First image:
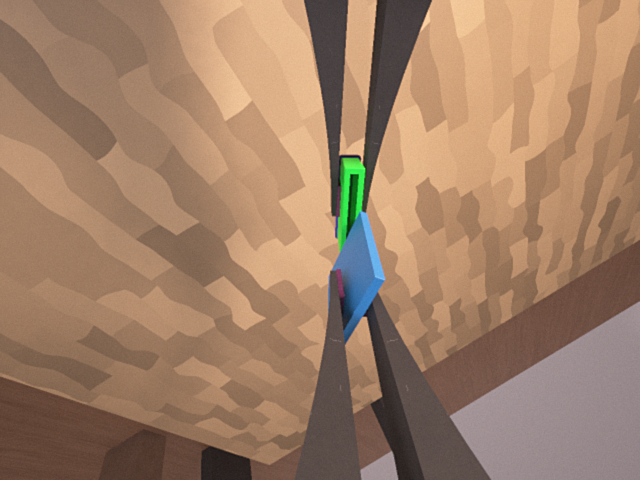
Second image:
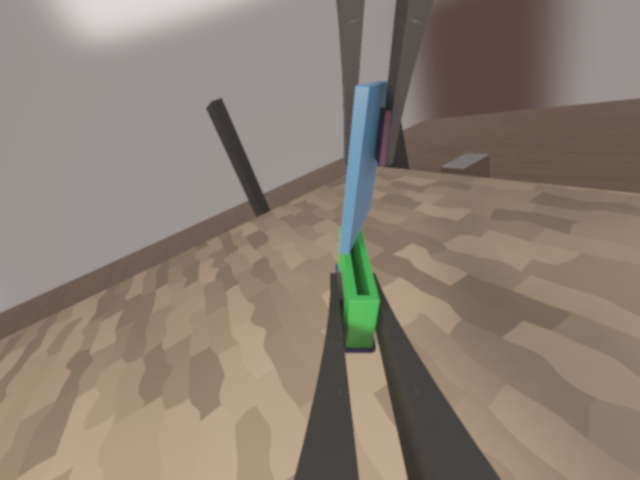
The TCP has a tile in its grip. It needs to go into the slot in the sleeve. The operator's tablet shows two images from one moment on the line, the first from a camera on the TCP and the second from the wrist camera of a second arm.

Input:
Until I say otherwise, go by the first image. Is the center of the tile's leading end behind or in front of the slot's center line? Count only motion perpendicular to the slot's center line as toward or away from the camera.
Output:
behind
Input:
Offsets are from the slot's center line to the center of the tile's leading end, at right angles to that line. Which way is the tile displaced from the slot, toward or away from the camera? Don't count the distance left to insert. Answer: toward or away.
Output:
away
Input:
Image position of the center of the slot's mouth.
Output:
(351, 216)
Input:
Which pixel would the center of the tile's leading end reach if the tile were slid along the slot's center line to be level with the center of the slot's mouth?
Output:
(345, 244)
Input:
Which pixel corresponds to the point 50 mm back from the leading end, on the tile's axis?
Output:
(352, 311)
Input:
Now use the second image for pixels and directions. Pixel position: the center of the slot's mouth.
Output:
(356, 255)
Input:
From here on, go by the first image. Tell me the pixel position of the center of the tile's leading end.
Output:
(346, 246)
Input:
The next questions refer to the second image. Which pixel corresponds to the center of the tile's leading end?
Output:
(356, 227)
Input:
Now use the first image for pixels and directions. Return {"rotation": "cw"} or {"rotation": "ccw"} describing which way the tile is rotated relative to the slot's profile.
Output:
{"rotation": "cw"}
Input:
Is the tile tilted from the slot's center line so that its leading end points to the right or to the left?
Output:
right
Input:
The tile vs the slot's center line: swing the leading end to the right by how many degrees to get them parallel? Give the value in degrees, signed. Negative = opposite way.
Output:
-3
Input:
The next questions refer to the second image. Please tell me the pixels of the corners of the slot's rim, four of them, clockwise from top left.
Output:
(345, 227), (355, 227), (370, 295), (356, 295)
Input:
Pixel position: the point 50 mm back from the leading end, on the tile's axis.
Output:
(373, 102)
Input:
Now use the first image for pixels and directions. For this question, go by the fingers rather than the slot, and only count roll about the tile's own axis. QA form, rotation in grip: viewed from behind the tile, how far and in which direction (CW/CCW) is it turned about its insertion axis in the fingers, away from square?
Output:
20° CW
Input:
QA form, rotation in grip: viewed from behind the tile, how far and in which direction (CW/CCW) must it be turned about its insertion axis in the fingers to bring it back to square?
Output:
20° CCW
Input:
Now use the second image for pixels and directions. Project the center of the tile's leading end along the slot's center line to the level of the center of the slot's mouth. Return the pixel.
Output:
(356, 233)
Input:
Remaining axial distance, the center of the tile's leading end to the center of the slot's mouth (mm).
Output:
3 mm
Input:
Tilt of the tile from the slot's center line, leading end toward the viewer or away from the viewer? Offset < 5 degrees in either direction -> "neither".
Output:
neither
